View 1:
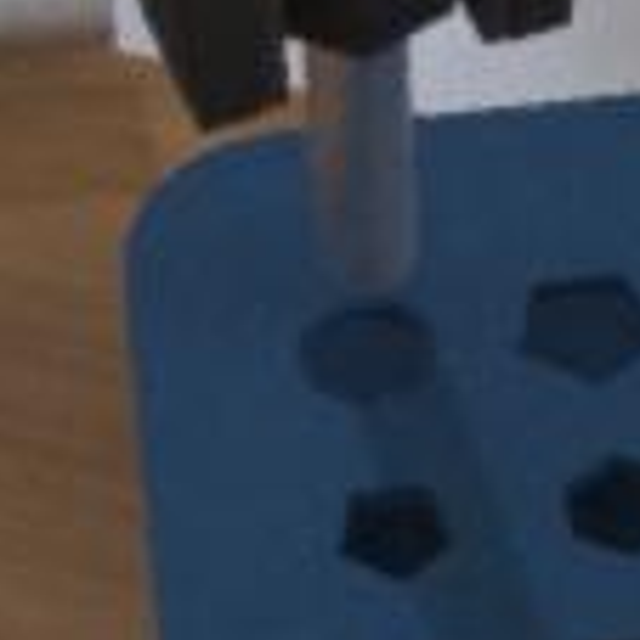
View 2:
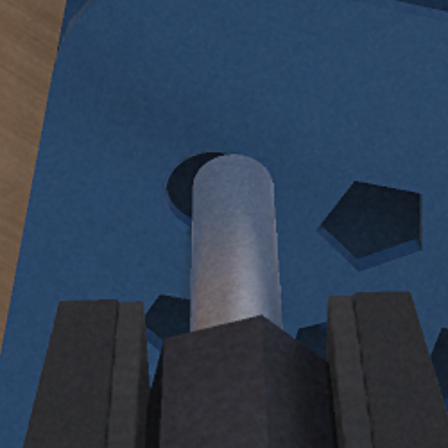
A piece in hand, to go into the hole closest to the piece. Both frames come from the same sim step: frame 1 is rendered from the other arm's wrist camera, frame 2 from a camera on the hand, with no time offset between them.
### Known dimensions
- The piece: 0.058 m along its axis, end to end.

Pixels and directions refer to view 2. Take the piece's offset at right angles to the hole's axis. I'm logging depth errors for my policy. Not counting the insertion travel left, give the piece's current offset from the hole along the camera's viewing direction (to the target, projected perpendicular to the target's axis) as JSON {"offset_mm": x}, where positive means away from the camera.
{"offset_mm": -6}

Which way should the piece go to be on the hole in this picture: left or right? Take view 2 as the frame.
left
